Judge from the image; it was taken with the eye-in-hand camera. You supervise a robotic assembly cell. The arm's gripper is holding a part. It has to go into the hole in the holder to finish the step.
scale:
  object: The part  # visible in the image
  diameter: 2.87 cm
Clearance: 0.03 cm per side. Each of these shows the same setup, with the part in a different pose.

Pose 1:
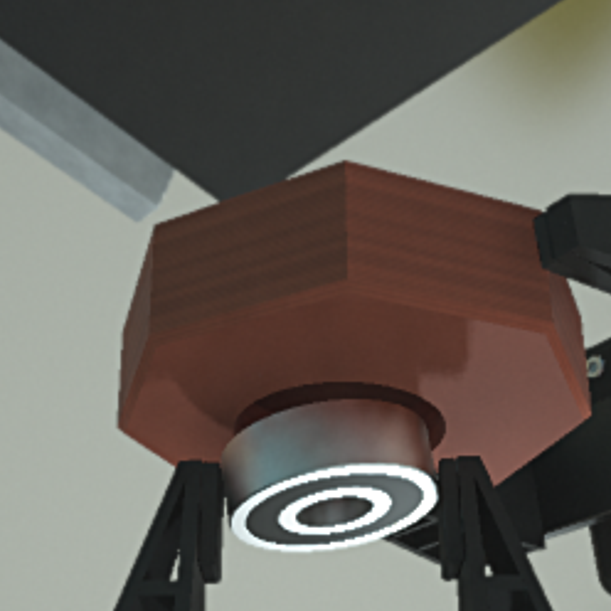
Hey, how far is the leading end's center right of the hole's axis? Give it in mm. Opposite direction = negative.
-2.1
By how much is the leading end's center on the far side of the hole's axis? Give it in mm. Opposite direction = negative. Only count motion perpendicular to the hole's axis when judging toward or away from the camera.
0.7
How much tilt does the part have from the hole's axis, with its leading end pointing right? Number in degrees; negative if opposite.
-9
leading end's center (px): [324, 451]
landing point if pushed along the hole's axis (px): [324, 436]

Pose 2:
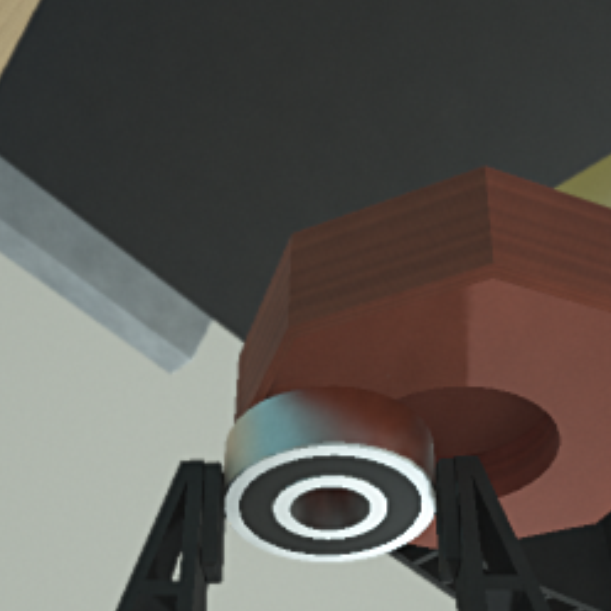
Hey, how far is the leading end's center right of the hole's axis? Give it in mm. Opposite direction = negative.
-17.0
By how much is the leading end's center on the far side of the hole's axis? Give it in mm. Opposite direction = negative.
-1.6
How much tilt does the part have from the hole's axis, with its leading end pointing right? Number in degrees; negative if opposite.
-2
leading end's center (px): [329, 454]
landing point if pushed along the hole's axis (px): [329, 449]
